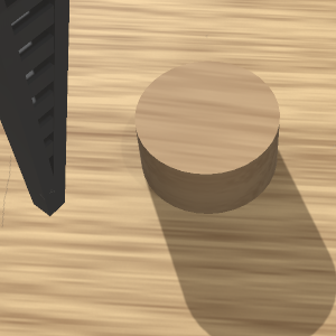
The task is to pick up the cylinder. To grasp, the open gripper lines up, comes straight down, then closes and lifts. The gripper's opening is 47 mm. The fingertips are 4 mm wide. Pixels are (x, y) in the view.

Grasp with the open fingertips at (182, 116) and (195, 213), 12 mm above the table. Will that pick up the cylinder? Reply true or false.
false
